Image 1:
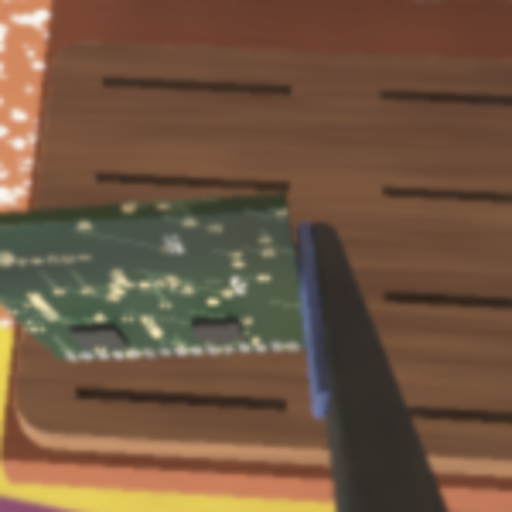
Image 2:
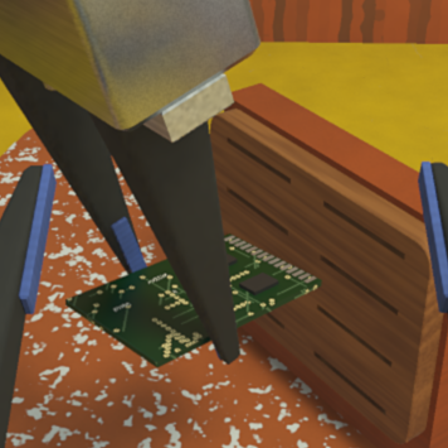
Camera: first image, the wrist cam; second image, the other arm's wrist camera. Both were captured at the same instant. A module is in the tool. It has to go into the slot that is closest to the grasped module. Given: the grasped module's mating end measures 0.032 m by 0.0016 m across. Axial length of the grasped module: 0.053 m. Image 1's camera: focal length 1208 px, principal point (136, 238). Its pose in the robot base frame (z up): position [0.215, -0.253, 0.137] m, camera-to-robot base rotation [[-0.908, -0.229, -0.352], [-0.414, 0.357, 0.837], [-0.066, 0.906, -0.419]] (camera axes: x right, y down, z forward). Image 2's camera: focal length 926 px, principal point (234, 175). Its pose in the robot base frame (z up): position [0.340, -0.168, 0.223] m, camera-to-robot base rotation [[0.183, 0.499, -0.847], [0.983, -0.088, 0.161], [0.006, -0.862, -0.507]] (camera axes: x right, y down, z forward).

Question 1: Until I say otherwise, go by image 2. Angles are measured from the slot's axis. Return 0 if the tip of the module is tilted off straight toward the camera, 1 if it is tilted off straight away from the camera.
1
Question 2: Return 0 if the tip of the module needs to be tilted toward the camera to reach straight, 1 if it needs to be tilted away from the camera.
0
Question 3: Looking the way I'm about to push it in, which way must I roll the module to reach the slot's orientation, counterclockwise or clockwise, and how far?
Clockwise, 3.7°.
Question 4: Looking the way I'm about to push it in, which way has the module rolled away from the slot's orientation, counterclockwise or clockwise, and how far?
Counterclockwise, 3.7°.
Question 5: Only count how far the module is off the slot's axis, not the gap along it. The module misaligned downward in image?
No
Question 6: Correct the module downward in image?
Yes
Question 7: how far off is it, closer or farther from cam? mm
closer, 2 mm
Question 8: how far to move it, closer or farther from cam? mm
farther, 2 mm
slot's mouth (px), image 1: (180, 398)
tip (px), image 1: (183, 348)
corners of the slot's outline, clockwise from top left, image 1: (74, 386), (287, 398), (287, 411), (73, 398)
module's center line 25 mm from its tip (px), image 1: (151, 297)
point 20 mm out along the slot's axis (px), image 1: (182, 354)
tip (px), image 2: (274, 258)
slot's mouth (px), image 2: (362, 229)
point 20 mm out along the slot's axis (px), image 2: (306, 253)
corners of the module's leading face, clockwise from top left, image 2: (230, 233), (322, 279), (321, 285), (229, 238)
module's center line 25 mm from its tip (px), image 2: (202, 290)
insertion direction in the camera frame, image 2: [0.81, -0.29, 0.51]
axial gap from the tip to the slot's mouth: 31 mm
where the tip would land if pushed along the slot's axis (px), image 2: (363, 219)
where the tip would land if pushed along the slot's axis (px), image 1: (179, 418)
